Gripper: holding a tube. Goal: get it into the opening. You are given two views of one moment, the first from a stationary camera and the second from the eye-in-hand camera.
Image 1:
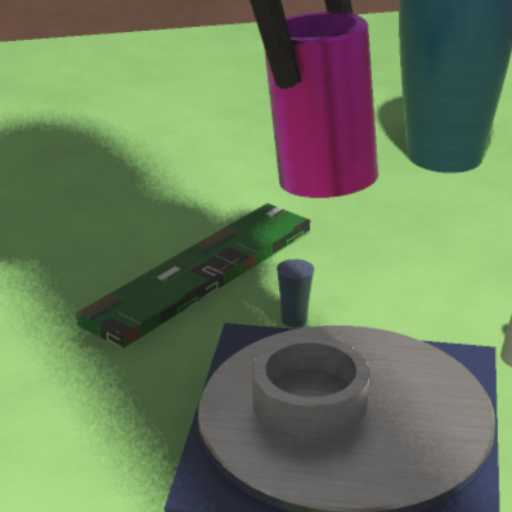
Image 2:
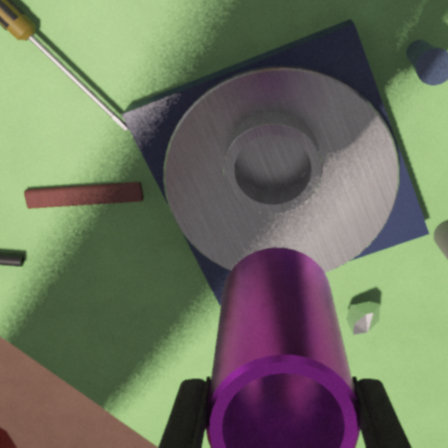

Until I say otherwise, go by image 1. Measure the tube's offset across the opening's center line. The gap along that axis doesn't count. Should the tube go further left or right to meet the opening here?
left
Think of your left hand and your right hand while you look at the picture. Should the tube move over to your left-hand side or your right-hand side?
It should move over to the left-hand side.
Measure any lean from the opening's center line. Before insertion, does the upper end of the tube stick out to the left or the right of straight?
left
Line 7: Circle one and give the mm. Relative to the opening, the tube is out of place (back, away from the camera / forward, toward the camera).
Forward, toward the camera, 1.6 mm
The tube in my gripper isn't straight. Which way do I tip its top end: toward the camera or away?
Toward the camera.
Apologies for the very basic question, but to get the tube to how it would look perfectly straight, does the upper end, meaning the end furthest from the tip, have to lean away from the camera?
No
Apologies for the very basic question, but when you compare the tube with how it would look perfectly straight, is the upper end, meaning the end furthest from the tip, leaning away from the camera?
Yes
